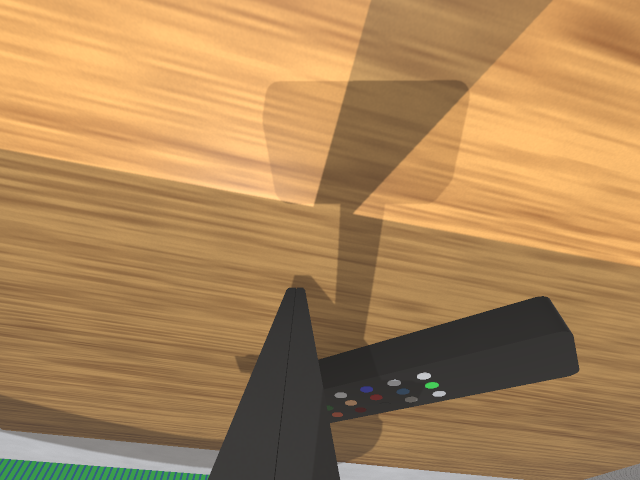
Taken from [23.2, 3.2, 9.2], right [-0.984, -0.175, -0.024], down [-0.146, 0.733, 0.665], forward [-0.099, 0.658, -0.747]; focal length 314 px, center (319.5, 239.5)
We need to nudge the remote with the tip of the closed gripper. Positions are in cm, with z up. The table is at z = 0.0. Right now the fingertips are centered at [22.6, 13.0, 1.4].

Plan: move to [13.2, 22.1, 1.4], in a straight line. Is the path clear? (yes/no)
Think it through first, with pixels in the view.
Path of the gripper's tip: [296, 291] to [429, 404]
Height above the table: 1.4 cm to 1.4 cm
After 6.8 cm, a finger hits the remote at [388, 374].
Answer: no
